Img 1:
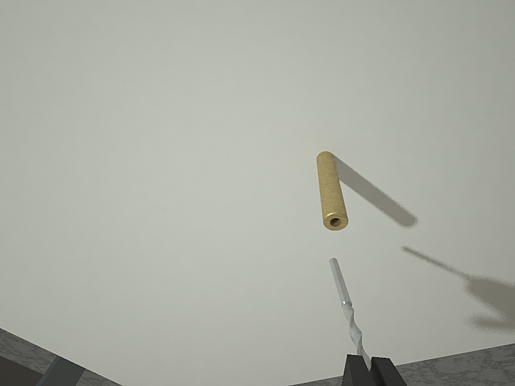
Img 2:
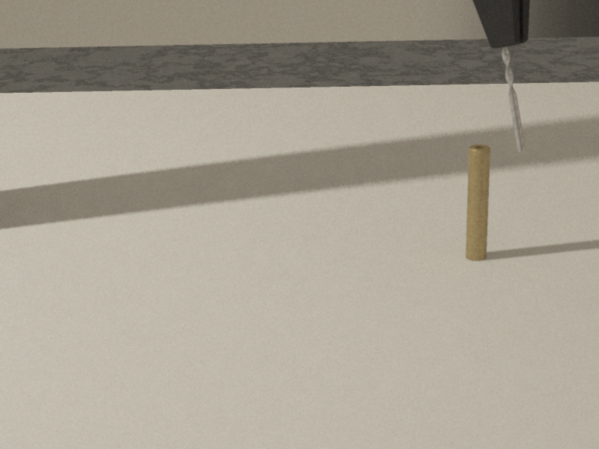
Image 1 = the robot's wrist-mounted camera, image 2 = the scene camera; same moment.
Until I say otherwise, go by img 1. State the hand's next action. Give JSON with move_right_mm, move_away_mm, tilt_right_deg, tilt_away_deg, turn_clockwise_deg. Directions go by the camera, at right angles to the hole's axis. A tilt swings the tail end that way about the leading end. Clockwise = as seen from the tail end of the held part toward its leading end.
{"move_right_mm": 3.1, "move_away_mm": -19.4, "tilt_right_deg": -6, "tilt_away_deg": 14, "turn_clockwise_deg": 0}
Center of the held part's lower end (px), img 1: [333, 261]
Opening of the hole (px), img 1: [335, 222]
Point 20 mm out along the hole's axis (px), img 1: [342, 264]
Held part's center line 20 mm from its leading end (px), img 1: [343, 295]
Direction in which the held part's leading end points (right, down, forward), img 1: [0.09, -0.34, 0.94]
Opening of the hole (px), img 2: [479, 147]
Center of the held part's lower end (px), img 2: [521, 151]
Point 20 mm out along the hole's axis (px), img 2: [481, 101]
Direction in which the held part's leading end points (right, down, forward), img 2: [0.19, 0.97, 0.15]
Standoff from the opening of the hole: 1 mm
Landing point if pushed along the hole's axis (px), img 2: [521, 154]
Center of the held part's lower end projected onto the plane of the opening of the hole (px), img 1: [332, 258]
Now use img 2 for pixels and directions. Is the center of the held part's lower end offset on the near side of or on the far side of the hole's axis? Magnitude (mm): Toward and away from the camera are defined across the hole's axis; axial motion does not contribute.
9 mm to the near side
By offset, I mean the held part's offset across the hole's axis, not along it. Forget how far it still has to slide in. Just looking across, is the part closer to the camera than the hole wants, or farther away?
closer
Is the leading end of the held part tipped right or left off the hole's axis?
Right
